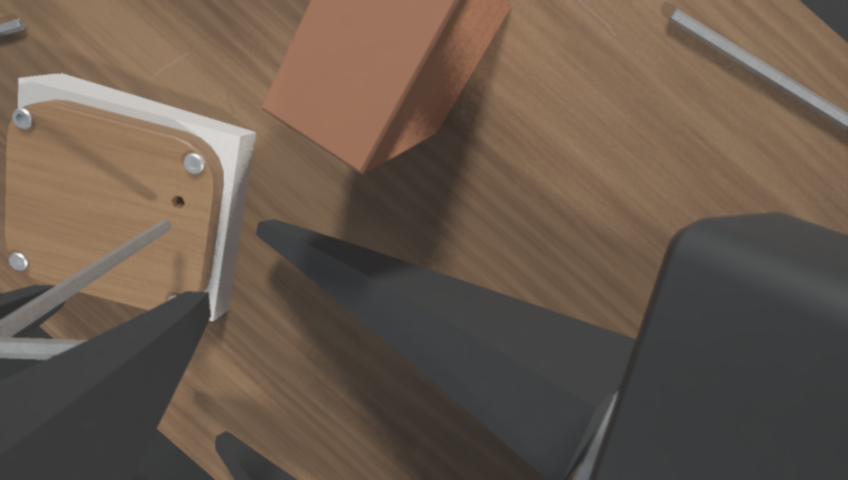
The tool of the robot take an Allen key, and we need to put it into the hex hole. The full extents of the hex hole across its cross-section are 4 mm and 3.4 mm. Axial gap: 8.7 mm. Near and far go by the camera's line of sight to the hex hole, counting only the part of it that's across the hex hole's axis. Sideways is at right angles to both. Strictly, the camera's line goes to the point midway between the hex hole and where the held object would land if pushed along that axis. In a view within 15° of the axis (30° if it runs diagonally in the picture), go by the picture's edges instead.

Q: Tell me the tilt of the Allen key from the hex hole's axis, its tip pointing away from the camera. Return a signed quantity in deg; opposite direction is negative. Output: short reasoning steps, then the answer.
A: Tip at [166, 224]
50 mm back along its center line: [47, 301]
If it were straight, that would be at [39, 304]
The difference has a component of 8.0 px towards the camera
At about 4.47 px/mm, that's 8.0 / 4.47 = 1.8 mm
Its back end leans asin(1.8 / 50) = 2° that way, so its tip points away from the camera
Answer: 2
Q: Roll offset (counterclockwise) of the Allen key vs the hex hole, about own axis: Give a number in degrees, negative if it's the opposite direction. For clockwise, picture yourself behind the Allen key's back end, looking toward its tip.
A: 14
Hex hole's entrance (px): [178, 202]
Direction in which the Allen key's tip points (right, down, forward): [0.06, -0.31, 0.95]
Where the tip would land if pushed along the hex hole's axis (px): [182, 215]
